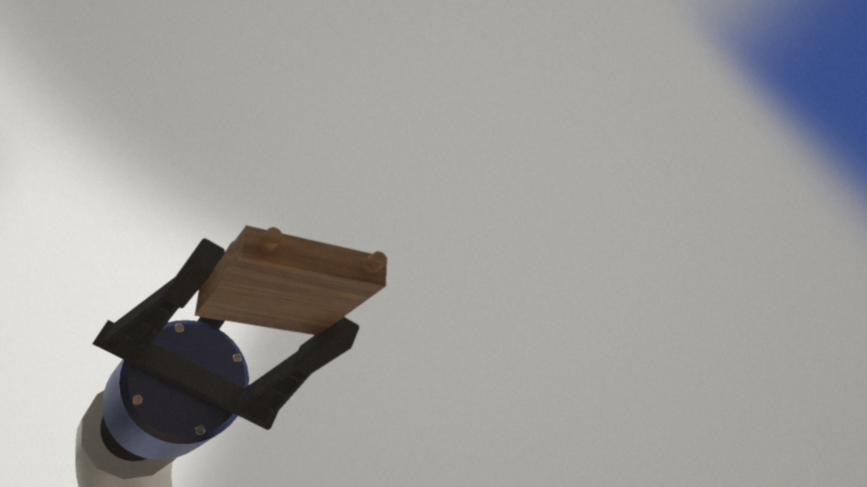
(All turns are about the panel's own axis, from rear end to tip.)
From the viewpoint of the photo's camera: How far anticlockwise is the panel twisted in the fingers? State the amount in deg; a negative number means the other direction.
+19.5
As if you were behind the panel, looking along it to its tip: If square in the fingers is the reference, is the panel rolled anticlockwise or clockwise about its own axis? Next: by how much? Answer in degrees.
Clockwise, 19.5°
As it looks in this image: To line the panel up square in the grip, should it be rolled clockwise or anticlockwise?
Clockwise
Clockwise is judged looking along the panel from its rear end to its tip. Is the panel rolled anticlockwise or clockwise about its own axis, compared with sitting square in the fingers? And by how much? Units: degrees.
Clockwise, 19.5°
